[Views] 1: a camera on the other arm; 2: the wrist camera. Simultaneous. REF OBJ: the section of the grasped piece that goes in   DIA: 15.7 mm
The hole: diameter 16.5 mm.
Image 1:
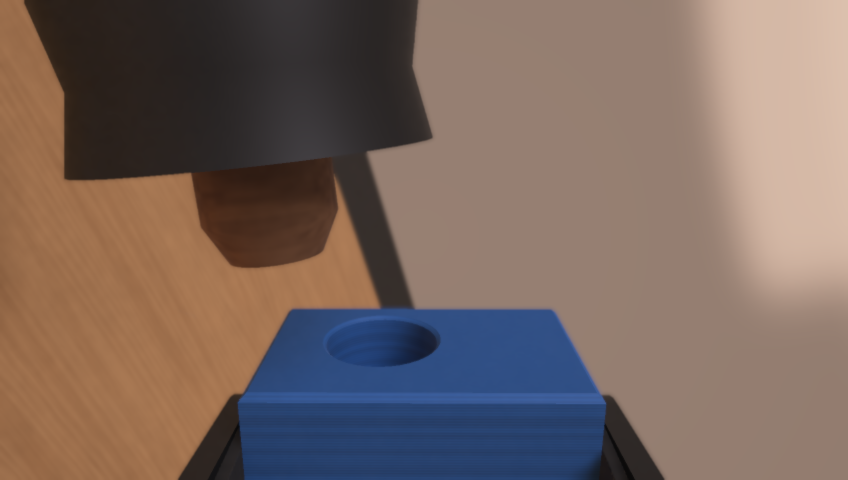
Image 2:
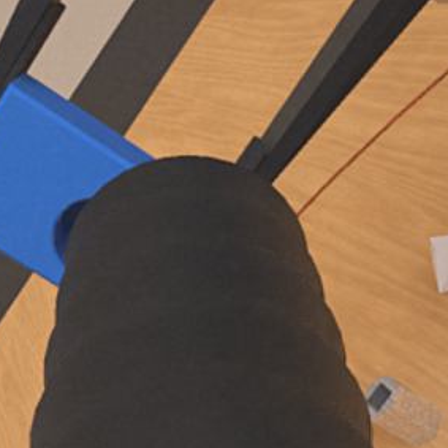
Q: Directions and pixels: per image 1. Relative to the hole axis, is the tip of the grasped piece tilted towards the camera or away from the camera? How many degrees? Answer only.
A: Towards, 4°
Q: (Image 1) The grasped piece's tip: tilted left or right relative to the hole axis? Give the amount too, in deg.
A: Right, 5°
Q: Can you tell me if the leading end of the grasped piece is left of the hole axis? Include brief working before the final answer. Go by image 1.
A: Tip at x=277, y=255, hole at x=382, y=338
Gap along the axis ≈ 17.6 mm
Pushed straight in, it lands at x=286, y=387
Its miss has a component of 97.2 px left
Scale that way ≈ 7.33 px/mm
Offset = 97.2 / 7.33 = 13.3 mm
So: Yes
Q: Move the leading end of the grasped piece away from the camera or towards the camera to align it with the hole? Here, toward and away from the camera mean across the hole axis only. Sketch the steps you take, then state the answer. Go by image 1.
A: Image 1: tip at x=277, y=255, hole at x=382, y=338
Image 2: tip at x=184, y=242, hole at x=96, y=241
Let g be the gap along the axis, d the offset away from image 1's camera, and s the offset to the right in image 1
s ≈ -13.3 mm
In image 1 it looks 10.1 mm out along the axis: 0.9 g + 0.43 d + 0.03 s = 10.1
In image 2 it looks -4.9 mm out along the axis: 0.33 g + 0.94 d - 0.08 s = -4.9
Solving: g = 17.7 mm, d = -12.5 mm
So: Away
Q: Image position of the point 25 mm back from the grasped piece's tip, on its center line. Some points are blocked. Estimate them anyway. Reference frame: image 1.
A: x=243, y=34
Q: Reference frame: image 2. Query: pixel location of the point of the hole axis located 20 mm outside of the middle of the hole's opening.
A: x=83, y=277
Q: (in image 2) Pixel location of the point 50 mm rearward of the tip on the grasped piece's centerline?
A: x=197, y=405
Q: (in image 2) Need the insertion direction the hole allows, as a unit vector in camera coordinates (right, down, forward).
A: [0.01, -0.36, 0.93]
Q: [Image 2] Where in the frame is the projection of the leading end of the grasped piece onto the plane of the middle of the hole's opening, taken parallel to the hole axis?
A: x=186, y=213
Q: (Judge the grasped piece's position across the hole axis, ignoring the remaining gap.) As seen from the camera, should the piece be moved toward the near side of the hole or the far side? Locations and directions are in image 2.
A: far
